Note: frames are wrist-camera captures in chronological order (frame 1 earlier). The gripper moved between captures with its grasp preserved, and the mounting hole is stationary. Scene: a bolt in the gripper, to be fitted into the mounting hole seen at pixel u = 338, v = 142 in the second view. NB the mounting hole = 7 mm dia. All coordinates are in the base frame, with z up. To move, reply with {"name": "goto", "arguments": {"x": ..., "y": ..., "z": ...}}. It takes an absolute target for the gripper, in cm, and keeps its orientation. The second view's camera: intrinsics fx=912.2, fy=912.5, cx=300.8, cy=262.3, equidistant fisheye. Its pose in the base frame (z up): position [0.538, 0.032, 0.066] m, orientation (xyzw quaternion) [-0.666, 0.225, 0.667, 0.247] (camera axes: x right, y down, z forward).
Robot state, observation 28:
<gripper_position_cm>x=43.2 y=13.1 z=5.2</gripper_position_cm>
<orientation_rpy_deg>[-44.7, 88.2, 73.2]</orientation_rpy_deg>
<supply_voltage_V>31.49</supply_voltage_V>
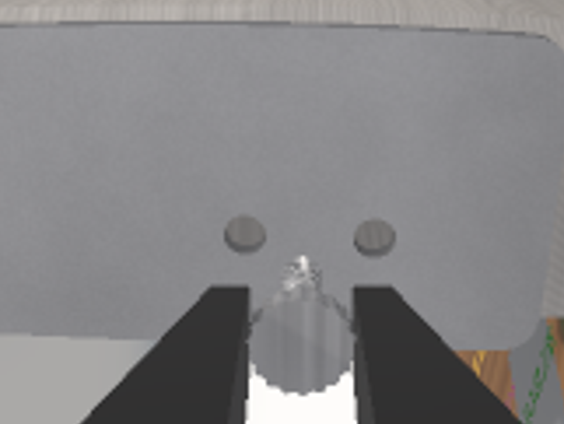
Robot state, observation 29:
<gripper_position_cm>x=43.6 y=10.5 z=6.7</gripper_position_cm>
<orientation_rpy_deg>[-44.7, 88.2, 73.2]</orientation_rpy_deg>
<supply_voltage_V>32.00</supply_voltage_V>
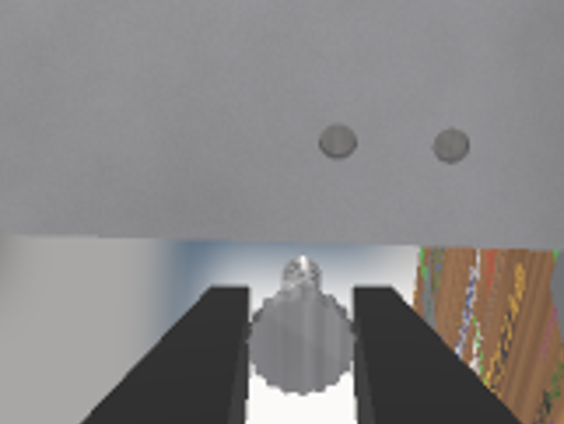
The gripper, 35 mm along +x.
{"name": "goto", "arguments": {"x": 47.1, "y": 10.5, "z": 6.7}}
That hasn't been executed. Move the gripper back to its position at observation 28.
{"name": "goto", "arguments": {"x": 43.2, "y": 13.1, "z": 5.2}}
